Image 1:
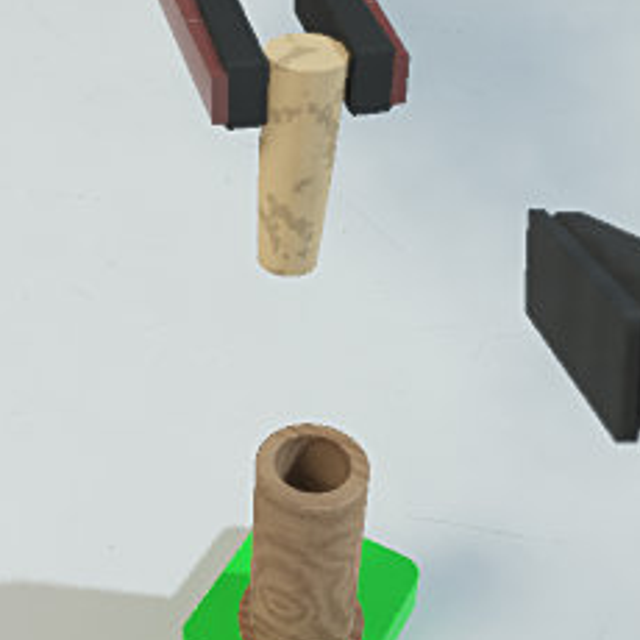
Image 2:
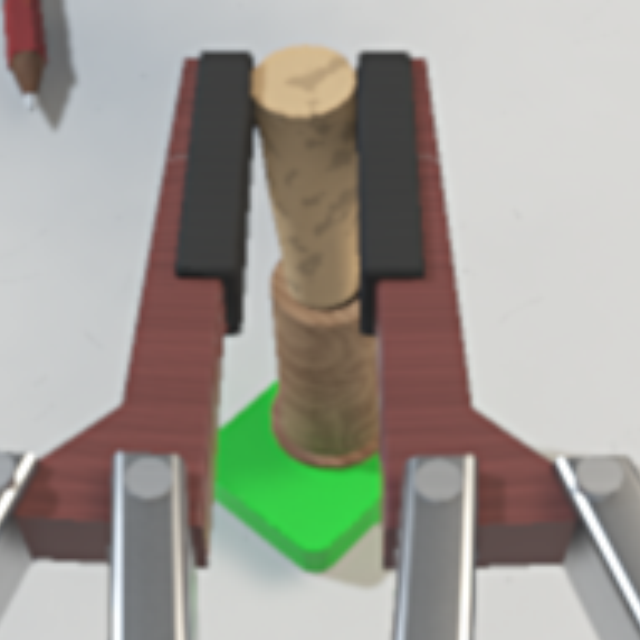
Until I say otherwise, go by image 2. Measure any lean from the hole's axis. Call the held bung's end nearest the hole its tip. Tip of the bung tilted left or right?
Right

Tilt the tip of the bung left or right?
Left

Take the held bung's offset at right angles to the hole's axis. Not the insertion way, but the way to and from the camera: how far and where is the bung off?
22.0 mm too close to the camera

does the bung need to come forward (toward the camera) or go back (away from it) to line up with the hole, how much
back, 22.0 mm

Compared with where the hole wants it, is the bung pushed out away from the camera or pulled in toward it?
Pulled in
